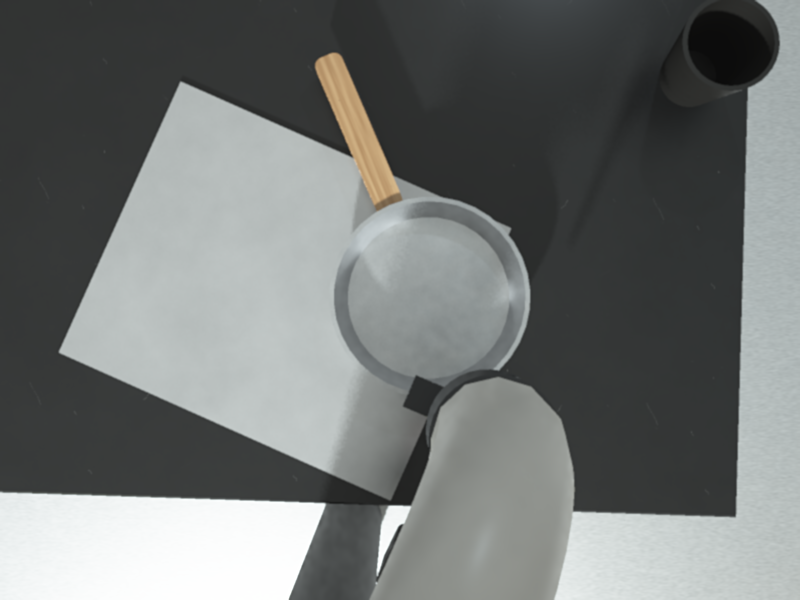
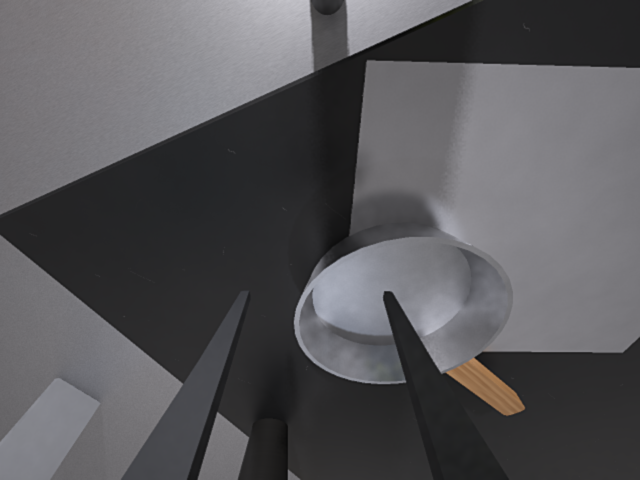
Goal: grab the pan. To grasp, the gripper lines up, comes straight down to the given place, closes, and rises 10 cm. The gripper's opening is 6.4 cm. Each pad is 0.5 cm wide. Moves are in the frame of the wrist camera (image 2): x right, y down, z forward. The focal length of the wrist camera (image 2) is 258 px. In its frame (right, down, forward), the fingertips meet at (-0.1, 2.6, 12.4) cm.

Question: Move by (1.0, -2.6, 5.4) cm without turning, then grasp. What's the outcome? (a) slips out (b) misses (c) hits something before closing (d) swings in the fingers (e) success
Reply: d

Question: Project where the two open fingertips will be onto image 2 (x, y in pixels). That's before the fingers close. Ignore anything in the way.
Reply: (286, 239) and (378, 240)

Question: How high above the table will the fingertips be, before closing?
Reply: 0.8 cm

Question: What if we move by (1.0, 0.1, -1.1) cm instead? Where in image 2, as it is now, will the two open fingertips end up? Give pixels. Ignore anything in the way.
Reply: (267, 301) and (412, 302)

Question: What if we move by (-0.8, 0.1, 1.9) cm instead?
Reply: (245, 288) and (361, 289)

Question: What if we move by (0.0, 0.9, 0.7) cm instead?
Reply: (254, 307) and (379, 308)

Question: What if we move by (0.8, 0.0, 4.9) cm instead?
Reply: (282, 278) and (377, 279)

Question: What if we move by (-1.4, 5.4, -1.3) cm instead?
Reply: (209, 426) and (357, 425)

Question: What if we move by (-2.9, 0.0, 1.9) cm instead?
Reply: (206, 286) and (322, 287)

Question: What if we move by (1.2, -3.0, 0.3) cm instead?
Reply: (276, 231) and (406, 232)

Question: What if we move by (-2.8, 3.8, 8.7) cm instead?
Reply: (244, 318) and (322, 318)
